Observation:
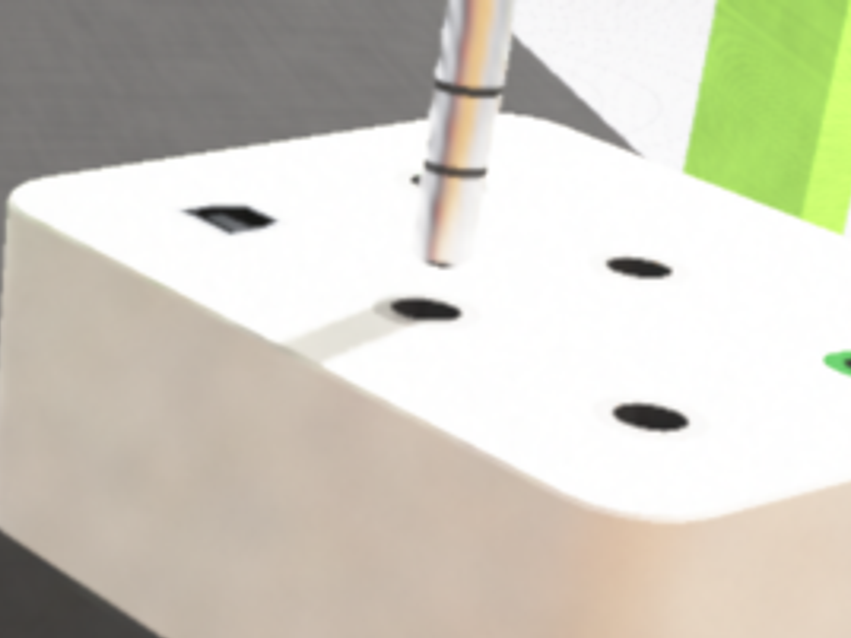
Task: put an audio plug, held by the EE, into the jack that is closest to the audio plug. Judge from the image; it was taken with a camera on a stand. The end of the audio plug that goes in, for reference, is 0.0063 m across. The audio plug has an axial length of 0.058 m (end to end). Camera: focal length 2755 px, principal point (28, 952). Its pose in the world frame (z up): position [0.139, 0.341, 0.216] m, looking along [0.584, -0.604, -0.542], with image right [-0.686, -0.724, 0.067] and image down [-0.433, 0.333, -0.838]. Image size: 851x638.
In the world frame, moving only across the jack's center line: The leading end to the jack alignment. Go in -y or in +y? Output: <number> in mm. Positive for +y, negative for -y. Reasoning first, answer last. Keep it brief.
Move right ≈ -0.6 mm, along [-0.80, -0.60, 0.00]
Move away from the camera ≈ -3.8 mm, along [0.60, -0.80, 0.00]
y: -0.6 × -0.6 + -3.8 × -0.8 = 3.4 mm
Answer: +3.4
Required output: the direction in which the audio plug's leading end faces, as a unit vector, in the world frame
[-0.03, 0.06, -1.00]
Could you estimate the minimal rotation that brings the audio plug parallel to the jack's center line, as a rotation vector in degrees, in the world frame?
[-3, -2, 0]
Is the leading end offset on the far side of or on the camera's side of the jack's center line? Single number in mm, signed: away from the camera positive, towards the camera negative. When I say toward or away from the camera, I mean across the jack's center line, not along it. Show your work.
Leading end at (439, 263), jack at (426, 310)
Gap along the axis ≈ 3.5 mm
Pushed straight in, it lands at (434, 298)
Its miss has a component of 12.8 px away from the camera
Scale that way ≈ 3.41 px/mm
Offset = 12.8 / 3.41 = 3.8 mm
Answer: +3.8
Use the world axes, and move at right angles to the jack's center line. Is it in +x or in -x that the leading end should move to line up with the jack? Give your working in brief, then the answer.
Move right ≈ -0.6 mm, along [-0.80, -0.60, 0.00]
Move away from the camera ≈ -3.8 mm, along [0.60, -0.80, 0.00]
x: -0.6 × -0.8 + -3.8 × 0.6 = -1.8 mm
Answer: -x
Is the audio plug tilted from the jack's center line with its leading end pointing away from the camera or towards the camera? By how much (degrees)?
towards, 4 degrees
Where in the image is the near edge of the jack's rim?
(424, 322)
